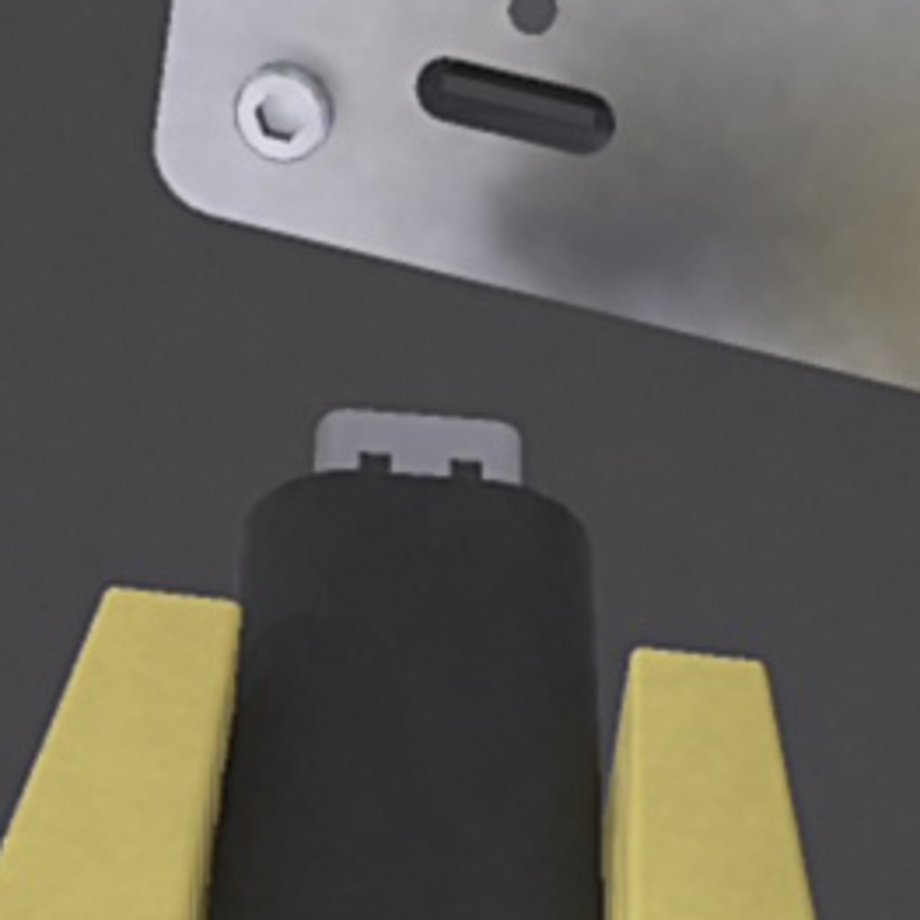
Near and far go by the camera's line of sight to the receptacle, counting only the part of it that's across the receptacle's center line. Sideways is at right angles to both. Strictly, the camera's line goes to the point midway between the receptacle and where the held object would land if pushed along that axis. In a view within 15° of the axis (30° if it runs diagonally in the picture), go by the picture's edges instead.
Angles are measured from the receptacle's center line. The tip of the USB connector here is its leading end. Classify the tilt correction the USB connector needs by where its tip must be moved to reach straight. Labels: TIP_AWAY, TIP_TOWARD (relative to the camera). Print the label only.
TIP_AWAY

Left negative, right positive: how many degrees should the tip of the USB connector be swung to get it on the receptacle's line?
18°

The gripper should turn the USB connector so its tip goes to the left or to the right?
So the tip goes to the right.

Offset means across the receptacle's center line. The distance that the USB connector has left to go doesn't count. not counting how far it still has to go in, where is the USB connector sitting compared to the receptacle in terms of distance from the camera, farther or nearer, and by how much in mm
farther, 10.0 mm

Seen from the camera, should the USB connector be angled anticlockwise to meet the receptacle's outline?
No
